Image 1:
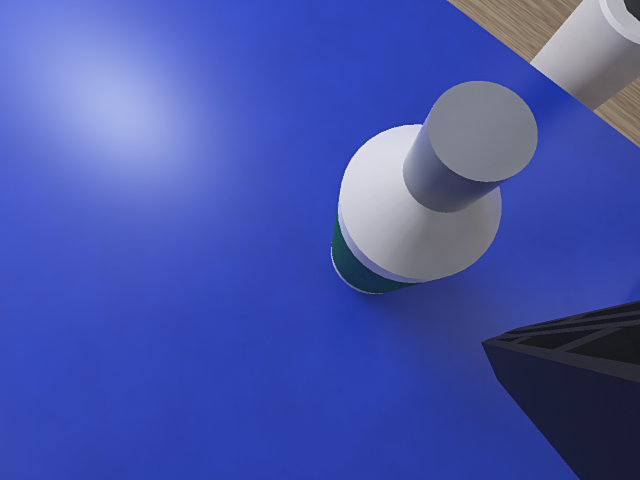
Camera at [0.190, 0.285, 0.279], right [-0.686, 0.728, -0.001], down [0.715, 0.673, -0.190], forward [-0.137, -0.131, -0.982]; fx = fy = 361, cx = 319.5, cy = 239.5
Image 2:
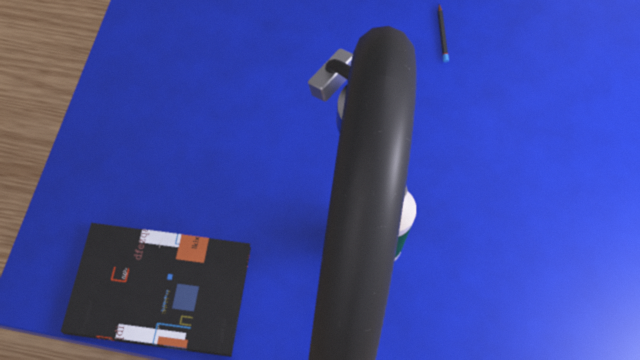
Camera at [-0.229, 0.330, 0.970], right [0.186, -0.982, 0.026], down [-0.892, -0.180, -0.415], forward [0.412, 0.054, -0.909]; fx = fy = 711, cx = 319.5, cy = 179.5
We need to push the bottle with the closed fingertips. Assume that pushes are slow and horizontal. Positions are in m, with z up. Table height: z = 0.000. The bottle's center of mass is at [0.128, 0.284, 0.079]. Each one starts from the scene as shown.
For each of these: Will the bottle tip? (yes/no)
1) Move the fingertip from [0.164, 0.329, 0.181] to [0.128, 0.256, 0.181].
yes
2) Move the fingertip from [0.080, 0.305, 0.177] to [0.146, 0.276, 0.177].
yes
